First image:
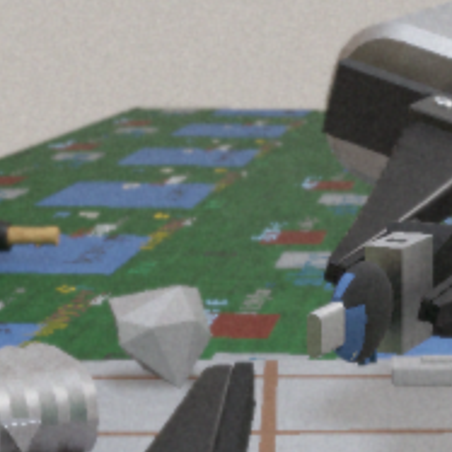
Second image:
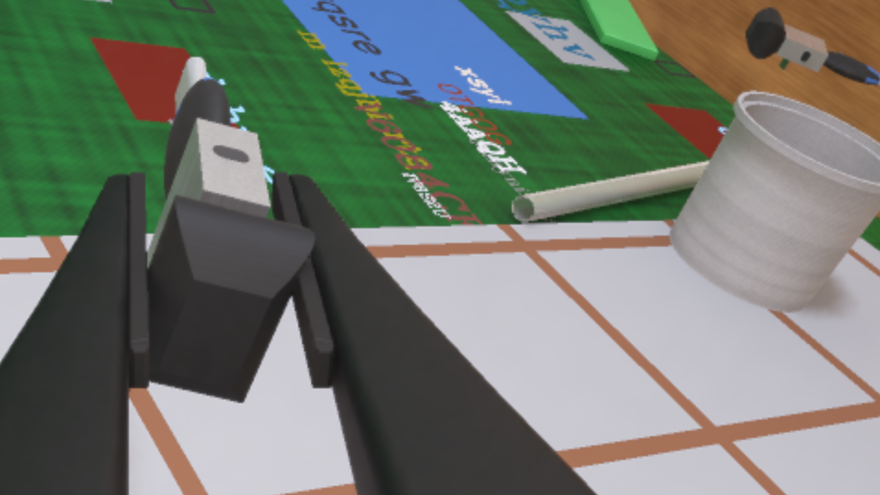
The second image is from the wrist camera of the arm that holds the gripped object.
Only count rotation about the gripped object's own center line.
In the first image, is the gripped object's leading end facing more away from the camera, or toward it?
toward
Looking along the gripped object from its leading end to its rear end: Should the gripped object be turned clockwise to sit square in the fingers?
yes
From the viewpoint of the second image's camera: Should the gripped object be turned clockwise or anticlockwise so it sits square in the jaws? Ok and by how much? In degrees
anticlockwise, 16.6 degrees
